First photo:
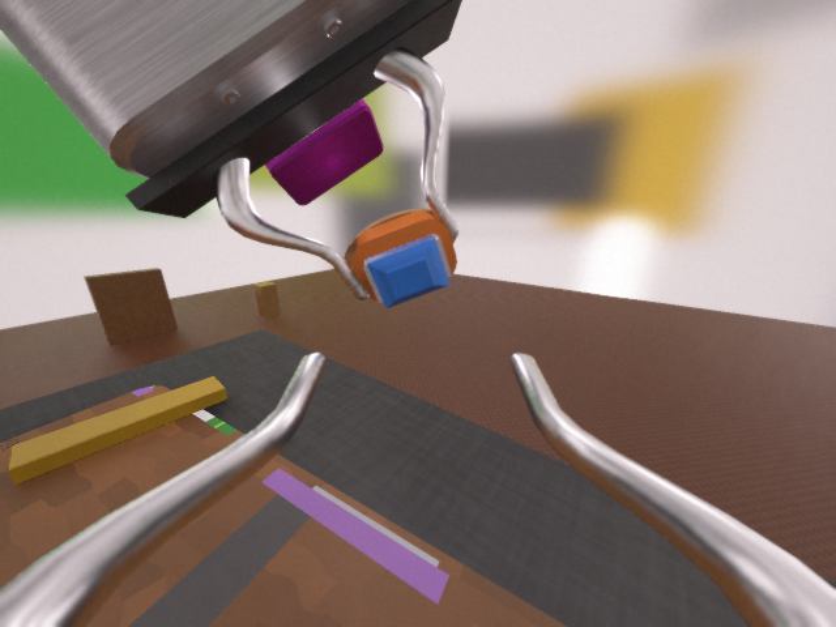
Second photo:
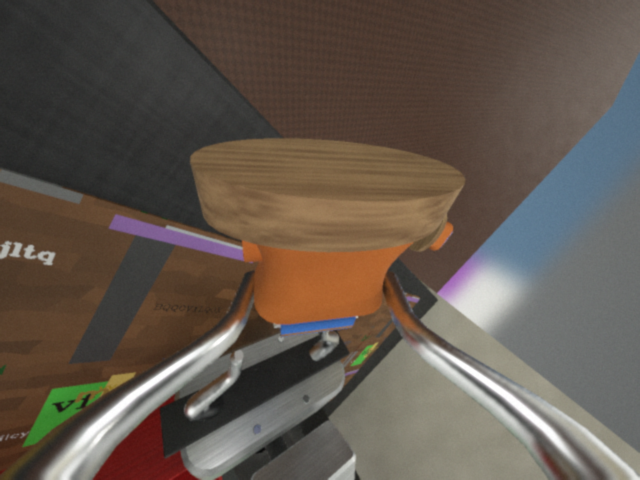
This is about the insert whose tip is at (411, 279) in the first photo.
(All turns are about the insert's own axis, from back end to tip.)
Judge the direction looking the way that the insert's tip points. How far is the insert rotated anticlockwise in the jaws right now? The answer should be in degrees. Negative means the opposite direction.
12
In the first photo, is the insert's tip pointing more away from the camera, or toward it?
Toward
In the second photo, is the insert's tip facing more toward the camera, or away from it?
Away
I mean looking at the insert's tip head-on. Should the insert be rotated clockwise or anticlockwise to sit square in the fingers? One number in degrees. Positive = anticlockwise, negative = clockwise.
12
